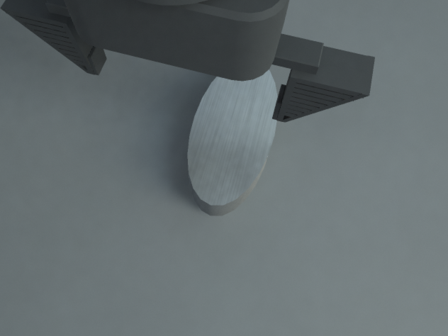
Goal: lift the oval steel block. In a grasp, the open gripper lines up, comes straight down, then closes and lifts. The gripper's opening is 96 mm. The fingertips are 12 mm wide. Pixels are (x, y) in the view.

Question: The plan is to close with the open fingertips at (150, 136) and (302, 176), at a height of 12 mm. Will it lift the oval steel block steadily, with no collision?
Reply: Yes.
